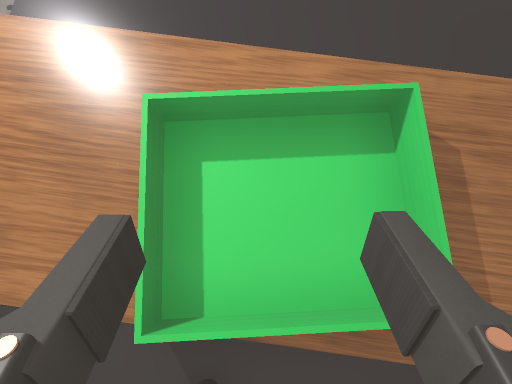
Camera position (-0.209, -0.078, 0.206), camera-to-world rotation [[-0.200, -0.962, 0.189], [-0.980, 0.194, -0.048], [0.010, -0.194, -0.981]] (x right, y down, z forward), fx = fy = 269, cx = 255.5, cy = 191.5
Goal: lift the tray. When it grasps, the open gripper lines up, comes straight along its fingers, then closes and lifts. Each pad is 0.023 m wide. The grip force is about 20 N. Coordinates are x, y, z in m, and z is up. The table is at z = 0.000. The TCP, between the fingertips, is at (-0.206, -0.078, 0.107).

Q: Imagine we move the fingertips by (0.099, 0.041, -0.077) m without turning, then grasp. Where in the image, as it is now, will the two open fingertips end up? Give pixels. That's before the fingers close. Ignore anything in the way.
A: (109, 113) and (226, 112)

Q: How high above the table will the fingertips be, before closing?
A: 0.030 m

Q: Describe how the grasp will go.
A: It's held firmly, and lifts cleanly.

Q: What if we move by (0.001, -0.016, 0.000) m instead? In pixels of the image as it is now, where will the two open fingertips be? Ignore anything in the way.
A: (182, 226) and (406, 223)

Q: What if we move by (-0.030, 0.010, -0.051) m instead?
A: (167, 301) and (323, 299)

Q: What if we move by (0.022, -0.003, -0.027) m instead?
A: (164, 192) and (336, 190)

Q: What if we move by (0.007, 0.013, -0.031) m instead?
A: (137, 231) and (309, 229)

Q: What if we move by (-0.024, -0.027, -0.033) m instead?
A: (231, 280) and (405, 278)

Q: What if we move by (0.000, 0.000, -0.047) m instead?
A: (176, 241) and (329, 239)

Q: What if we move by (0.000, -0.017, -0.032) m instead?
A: (203, 233) and (372, 231)

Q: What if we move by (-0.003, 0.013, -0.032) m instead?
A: (139, 252) and (312, 250)
